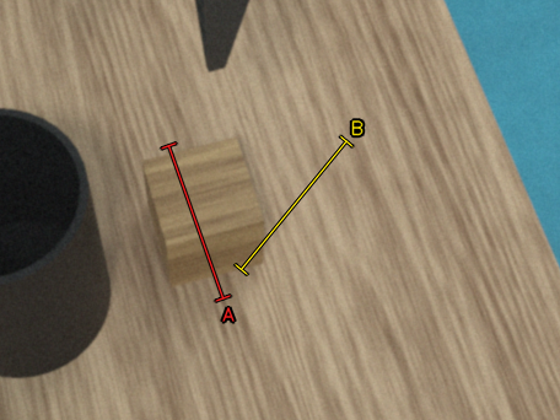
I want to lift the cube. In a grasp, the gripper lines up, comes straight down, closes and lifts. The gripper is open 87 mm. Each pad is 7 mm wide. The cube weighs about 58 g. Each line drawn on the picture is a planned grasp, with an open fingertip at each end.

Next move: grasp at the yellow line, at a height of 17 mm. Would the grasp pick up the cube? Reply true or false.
false
